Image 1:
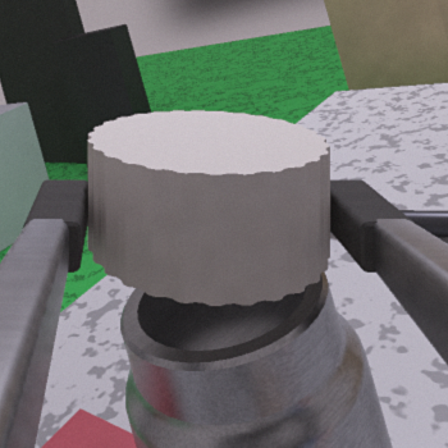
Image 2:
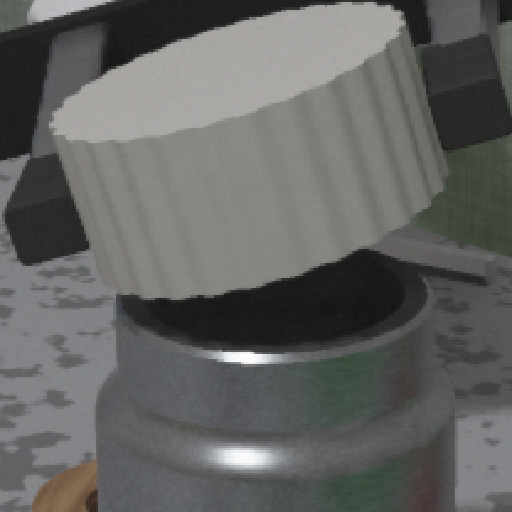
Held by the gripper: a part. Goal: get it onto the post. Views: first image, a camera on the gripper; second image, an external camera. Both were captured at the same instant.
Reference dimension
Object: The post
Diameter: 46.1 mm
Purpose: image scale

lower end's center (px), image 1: (205, 240)
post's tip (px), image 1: (219, 291)
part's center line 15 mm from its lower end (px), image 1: (205, 172)
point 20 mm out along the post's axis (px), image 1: (195, 203)
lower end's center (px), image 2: (273, 217)
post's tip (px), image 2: (274, 292)
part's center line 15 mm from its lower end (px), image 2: (243, 120)
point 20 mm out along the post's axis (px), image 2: (272, 160)
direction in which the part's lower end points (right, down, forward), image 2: [0.27, 0.92, 0.28]
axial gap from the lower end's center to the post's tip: 11.5 mm
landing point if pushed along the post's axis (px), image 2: (274, 292)
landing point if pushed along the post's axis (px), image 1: (219, 290)
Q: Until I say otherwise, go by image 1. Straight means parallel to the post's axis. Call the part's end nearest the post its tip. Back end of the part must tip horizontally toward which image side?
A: Left
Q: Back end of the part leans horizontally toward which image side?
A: Right
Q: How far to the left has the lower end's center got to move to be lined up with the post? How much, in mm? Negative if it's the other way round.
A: 0.0
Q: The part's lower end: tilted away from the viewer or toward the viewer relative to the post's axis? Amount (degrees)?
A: 0°
